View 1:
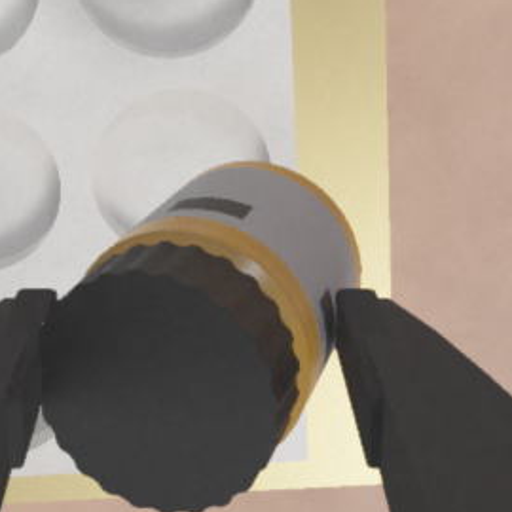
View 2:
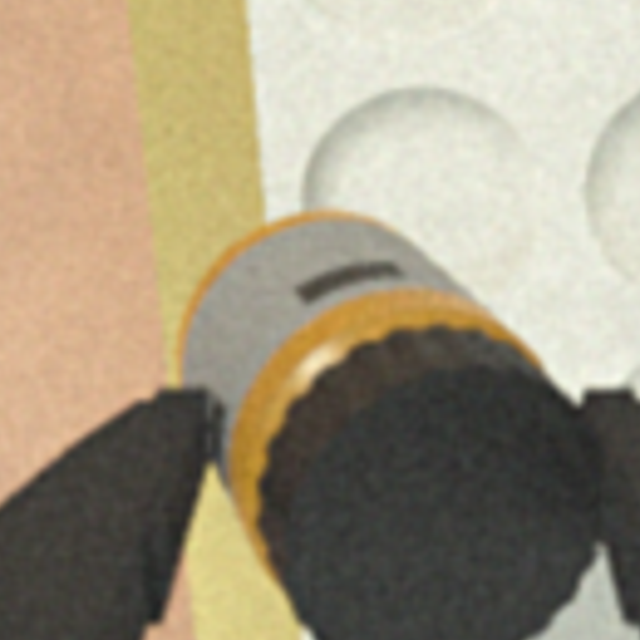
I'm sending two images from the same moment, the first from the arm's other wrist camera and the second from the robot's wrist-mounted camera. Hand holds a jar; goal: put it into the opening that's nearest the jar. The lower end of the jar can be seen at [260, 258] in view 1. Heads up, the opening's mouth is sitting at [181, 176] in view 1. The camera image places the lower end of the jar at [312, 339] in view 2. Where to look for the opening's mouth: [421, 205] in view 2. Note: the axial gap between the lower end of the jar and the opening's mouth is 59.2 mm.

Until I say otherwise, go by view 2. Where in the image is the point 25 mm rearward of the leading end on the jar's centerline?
[365, 410]
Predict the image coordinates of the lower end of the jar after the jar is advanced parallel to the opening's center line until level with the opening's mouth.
[332, 218]
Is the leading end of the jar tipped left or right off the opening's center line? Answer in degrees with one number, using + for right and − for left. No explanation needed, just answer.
-20
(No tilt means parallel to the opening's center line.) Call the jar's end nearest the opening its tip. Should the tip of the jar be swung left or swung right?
It should be swung right.
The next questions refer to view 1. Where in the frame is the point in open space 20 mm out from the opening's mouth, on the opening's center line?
[179, 203]
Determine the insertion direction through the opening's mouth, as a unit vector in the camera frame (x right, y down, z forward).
[0.00, -0.23, 0.97]
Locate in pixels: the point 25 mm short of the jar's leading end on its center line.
[219, 309]
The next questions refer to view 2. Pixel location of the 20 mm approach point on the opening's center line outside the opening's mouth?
[422, 238]
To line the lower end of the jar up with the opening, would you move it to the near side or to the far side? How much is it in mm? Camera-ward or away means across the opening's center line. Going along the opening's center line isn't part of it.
near side, 3.7 mm
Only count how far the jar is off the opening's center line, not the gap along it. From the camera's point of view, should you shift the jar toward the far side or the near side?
The near side
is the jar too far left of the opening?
yes
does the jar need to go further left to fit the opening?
no
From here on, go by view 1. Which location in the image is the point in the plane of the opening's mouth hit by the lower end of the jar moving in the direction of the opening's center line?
[247, 167]
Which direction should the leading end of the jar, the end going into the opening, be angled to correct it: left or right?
left
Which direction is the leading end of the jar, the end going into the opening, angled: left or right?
right
